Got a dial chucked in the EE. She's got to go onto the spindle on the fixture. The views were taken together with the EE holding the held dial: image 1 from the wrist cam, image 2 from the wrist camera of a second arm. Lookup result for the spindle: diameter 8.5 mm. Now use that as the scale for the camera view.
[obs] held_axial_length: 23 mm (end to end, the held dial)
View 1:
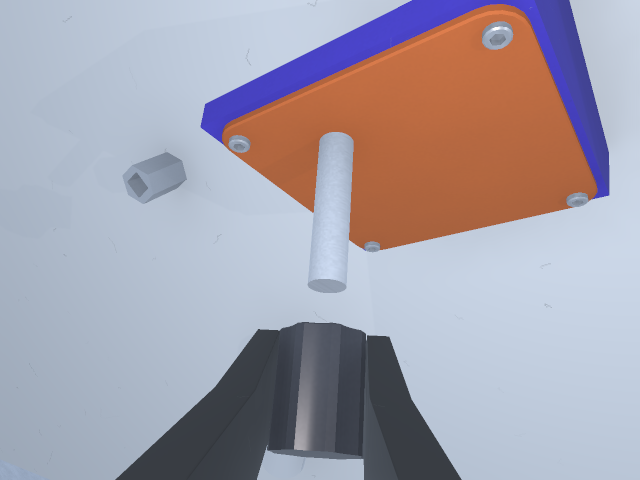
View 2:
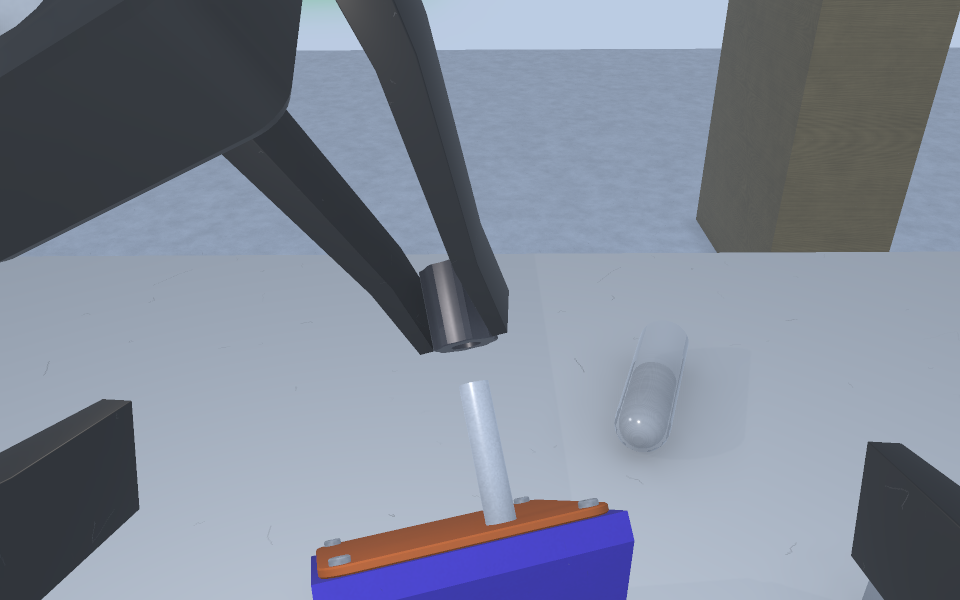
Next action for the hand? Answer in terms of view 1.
It's lined up and straight, so guide it straight on.
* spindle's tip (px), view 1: (327, 286)
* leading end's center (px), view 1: (323, 335)
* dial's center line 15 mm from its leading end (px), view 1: (318, 409)
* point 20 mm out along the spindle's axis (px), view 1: (320, 378)
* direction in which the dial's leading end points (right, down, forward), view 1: [0.07, -0.90, 0.43]
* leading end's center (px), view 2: (466, 345)
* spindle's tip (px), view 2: (473, 383)
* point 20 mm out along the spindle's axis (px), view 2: (460, 314)
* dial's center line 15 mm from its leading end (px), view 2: (456, 295)
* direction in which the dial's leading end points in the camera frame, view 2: [0.20, 0.96, -0.20]
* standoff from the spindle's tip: 11 mm
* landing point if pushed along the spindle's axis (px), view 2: (473, 383)
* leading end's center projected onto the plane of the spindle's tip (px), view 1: (326, 286)
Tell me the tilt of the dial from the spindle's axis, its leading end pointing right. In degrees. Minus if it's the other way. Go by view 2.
0
